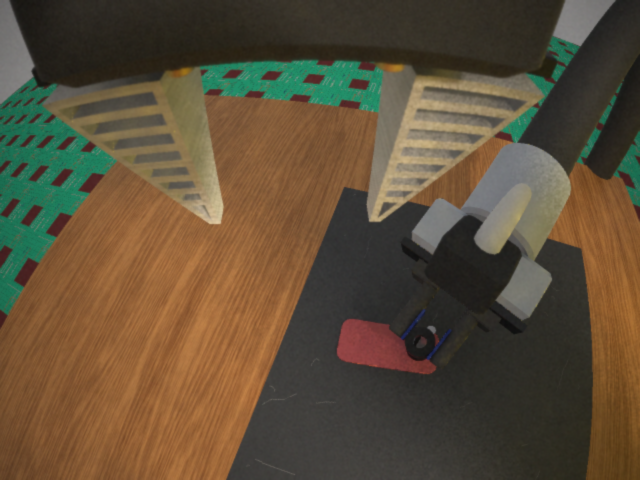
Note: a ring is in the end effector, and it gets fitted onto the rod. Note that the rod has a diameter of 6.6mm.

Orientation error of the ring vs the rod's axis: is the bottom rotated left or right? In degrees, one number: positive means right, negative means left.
15.8
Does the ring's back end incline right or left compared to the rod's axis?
left
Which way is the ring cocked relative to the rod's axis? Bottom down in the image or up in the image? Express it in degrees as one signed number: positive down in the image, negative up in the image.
-8.3
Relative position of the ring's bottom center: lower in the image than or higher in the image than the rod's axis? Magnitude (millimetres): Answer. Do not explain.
lower, 10.2 mm
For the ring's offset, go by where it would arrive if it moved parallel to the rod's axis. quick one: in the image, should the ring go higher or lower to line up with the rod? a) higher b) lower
a
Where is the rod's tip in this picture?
(431, 330)
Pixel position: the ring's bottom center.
(420, 343)
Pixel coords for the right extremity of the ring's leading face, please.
(435, 341)
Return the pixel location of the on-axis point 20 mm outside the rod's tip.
(438, 318)
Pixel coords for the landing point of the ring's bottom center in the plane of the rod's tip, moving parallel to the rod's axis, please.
(419, 344)
